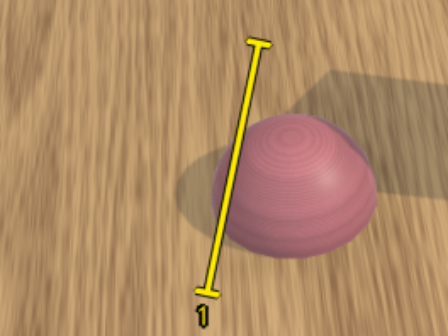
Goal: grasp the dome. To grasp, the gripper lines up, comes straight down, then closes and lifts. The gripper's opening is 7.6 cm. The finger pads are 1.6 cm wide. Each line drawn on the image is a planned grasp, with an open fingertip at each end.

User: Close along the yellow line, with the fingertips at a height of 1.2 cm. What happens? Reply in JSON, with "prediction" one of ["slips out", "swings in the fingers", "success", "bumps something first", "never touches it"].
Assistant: {"prediction": "slips out"}
